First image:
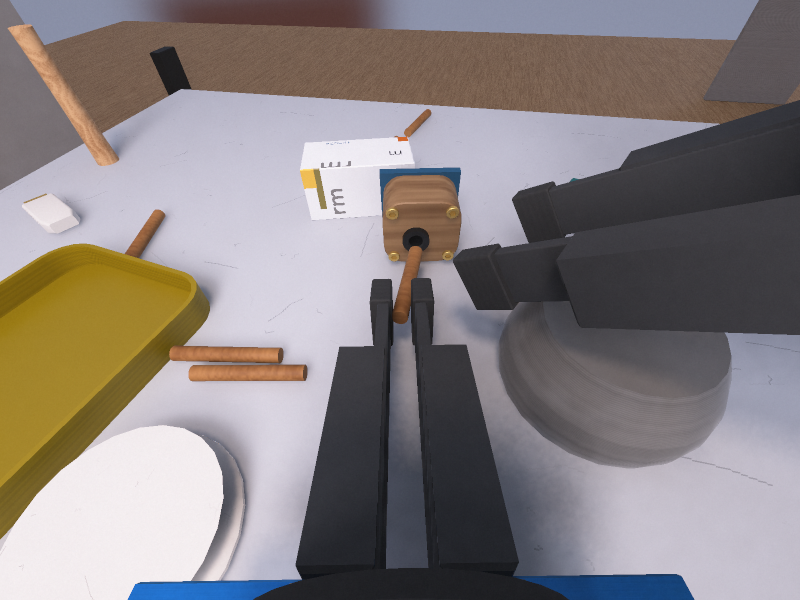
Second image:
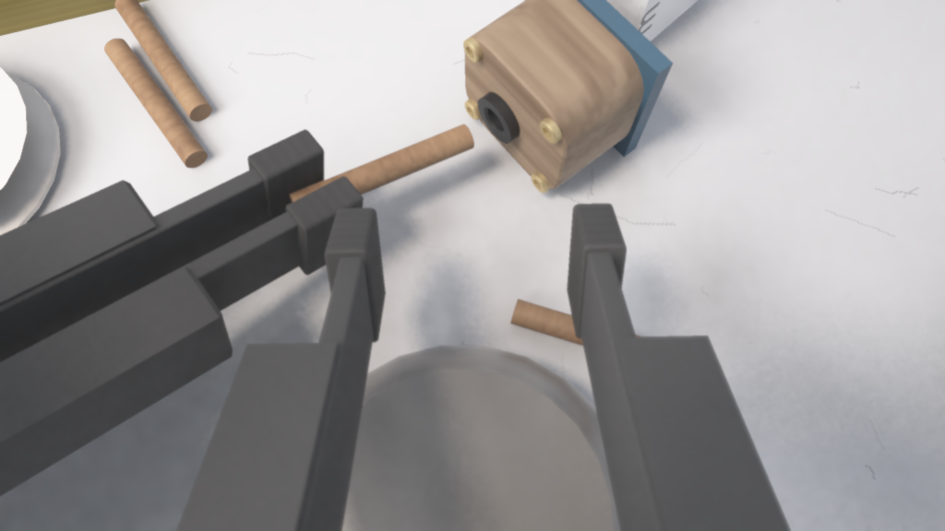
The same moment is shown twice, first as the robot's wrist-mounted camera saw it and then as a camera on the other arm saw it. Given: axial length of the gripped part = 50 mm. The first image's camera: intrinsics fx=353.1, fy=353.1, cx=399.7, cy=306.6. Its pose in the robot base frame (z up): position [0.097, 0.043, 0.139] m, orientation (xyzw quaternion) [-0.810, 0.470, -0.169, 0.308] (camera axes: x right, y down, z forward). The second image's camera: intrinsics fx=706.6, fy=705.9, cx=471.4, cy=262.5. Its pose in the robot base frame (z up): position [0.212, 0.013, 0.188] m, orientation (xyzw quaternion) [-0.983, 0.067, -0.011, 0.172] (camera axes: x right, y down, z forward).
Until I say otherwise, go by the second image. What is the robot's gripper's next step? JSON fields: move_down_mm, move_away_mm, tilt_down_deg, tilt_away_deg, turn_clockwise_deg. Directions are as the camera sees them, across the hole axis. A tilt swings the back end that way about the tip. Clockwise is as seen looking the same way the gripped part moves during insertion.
{"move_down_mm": 0.7, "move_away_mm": 0.5, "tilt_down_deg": 12, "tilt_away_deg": 1, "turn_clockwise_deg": 0}
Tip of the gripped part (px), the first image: (415, 251)
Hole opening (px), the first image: (416, 242)
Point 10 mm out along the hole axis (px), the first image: (416, 254)
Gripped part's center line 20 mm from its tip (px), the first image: (410, 274)
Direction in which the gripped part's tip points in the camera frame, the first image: [0.17, -0.67, 0.72]
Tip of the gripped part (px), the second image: (468, 136)
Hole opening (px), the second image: (493, 121)
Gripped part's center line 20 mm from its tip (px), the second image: (401, 163)
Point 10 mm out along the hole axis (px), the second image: (465, 141)
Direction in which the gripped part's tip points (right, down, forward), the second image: [0.88, -0.41, 0.26]
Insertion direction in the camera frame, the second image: [0.78, -0.59, 0.21]
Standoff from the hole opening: 8.7 mm
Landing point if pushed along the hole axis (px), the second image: (492, 118)
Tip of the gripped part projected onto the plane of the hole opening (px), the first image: (415, 241)
